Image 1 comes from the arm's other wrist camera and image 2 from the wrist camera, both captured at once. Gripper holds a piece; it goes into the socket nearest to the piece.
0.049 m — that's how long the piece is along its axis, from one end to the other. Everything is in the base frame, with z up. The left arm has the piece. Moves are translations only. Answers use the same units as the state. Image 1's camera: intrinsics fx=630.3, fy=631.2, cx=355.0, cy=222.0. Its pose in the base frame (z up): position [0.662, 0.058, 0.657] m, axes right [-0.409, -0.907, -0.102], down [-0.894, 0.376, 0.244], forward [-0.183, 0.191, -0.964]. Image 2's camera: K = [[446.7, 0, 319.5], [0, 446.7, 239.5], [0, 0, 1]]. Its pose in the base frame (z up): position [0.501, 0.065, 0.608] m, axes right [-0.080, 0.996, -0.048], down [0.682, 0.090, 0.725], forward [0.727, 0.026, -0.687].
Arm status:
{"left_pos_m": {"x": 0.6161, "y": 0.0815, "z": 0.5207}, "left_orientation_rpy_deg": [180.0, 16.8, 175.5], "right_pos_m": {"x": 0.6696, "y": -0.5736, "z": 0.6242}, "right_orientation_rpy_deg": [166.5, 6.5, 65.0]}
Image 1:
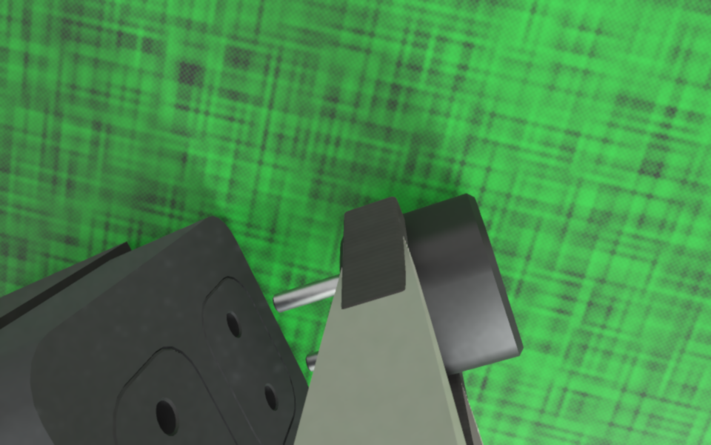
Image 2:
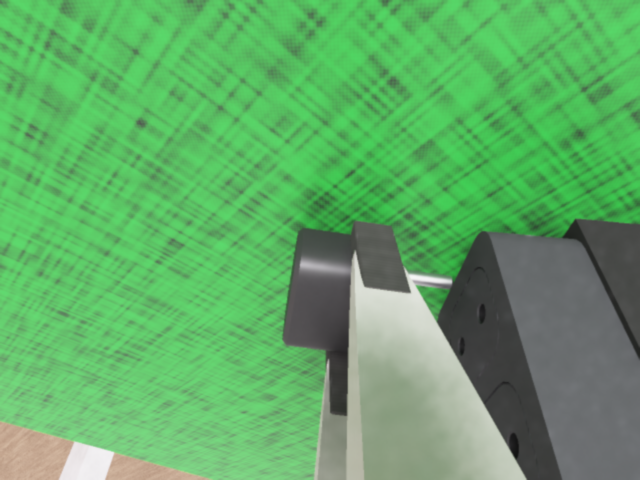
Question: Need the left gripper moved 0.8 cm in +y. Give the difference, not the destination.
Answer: {"x": 0.0000, "y": 0.0080, "z": 0.0000}

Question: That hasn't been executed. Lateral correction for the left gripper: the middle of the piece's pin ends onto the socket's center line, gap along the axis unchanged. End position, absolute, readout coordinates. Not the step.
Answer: {"x": 0.6163, "y": 0.0815, "z": 0.5287}
